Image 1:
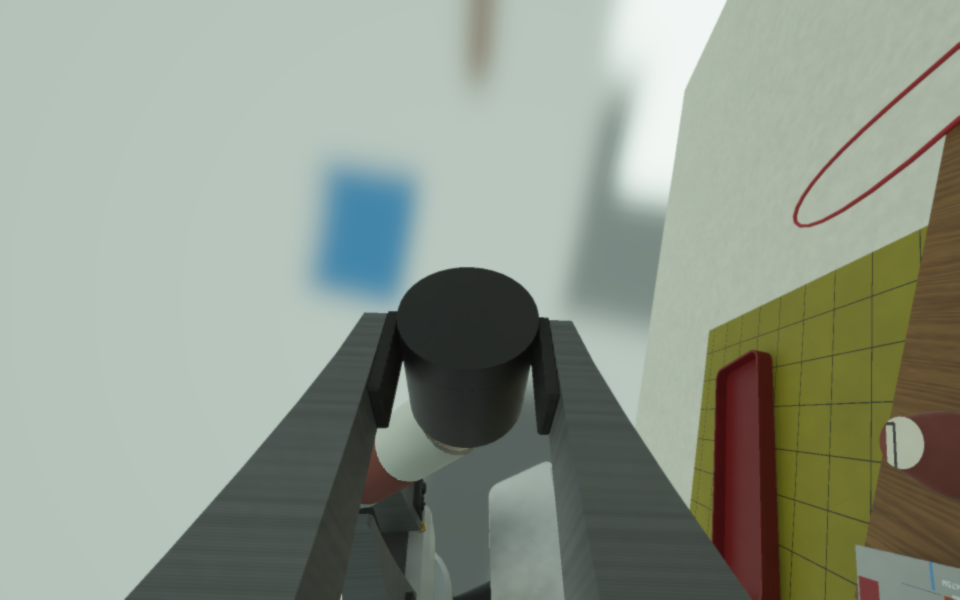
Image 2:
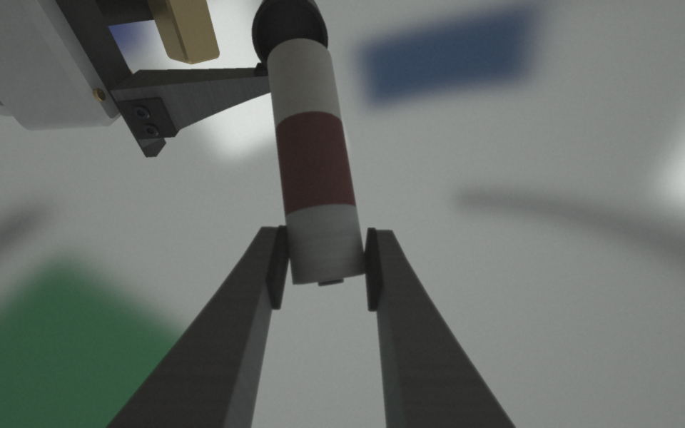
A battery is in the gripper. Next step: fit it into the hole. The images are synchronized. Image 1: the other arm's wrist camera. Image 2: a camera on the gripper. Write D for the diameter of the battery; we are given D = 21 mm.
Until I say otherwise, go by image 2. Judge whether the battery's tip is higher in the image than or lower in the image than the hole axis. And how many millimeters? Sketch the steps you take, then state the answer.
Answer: Leading end at x=300, y=63, hole at x=290, y=40
Gap along the axis ≈ 13.6 mm
Pushed straight in, it lands at x=299, y=52
Its miss has a component of 11.6 px toward the bottom of the picture
Scale that way ≈ 3.17 px/mm
Offset = 11.6 / 3.17 = 3.7 mm
So: 3.7 mm lower
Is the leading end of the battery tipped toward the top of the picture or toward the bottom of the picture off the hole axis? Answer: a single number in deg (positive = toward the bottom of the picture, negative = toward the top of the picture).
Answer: -35
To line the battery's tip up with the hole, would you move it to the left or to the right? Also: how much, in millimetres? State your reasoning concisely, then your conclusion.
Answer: Leading end at x=300, y=63, hole at x=290, y=40
Gap along the axis ≈ 13.6 mm
Pushed straight in, it lands at x=299, y=52
Its miss has a component of 7.3 px to the right
Scale that way ≈ 2.82 px/mm
Offset = 7.3 / 2.82 = 2.6 mm
So: 2.6 mm left
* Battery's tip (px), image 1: x=452, y=414
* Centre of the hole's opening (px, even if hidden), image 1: x=466, y=394
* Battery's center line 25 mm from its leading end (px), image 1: x=406, y=445
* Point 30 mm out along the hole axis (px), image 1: x=465, y=452
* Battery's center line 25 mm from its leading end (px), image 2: x=309, y=132
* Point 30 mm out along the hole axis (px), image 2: x=290, y=66
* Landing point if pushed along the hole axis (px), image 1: x=451, y=385
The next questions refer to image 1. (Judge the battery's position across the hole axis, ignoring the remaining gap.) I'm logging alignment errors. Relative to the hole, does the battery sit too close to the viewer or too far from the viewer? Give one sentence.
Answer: It sits too far from the viewer.
